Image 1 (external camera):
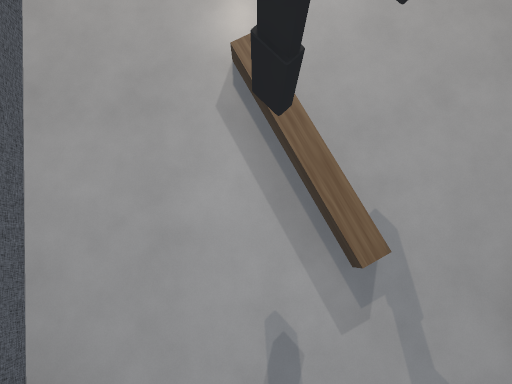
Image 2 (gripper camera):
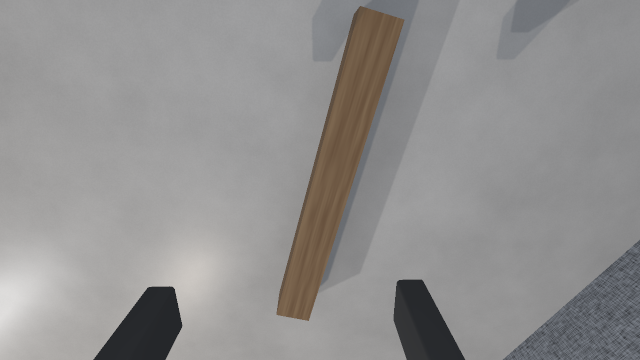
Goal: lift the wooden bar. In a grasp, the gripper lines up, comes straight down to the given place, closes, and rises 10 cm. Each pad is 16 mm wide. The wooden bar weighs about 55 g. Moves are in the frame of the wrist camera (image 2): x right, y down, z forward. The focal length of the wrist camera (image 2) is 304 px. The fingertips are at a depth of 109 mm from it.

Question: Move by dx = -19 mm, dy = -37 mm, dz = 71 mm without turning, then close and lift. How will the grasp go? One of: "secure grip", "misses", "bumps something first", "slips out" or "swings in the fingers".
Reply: bumps something first
